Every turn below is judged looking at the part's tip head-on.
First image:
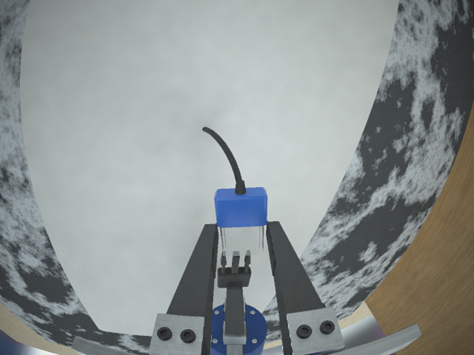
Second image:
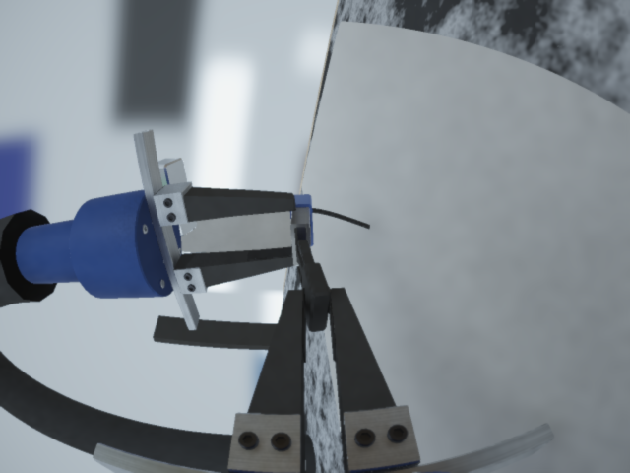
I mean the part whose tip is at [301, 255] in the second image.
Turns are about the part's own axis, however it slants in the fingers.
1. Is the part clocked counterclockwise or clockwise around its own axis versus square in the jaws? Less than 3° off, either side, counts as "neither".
Counterclockwise
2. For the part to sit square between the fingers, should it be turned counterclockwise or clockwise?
Clockwise
